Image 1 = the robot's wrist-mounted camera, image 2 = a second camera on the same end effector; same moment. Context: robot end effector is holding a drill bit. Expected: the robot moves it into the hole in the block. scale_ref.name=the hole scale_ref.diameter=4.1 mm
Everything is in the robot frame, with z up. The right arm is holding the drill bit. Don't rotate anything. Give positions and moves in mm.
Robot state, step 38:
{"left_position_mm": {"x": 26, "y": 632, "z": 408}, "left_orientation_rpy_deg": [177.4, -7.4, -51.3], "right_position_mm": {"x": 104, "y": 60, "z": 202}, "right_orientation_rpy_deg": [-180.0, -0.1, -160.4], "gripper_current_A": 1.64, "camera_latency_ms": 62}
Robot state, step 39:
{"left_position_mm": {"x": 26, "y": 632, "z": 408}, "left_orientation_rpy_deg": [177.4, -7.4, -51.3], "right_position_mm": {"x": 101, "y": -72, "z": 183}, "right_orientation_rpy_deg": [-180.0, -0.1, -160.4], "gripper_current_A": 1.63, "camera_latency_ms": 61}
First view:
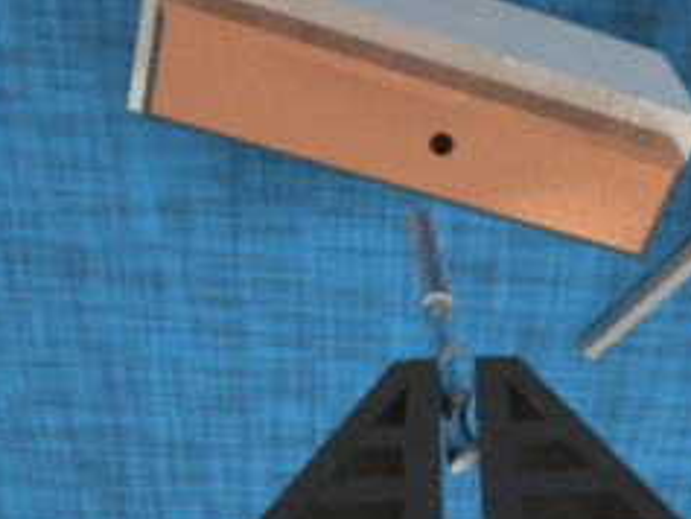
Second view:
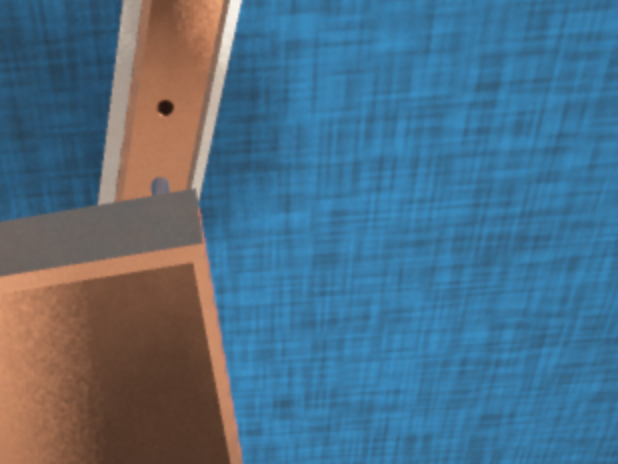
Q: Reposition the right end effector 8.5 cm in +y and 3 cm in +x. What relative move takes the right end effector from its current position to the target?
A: {"x": 30, "y": 85, "z": 0}
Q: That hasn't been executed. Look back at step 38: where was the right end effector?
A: {"x": 104, "y": 60, "z": 202}
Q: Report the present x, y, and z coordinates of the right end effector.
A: {"x": 101, "y": -72, "z": 183}
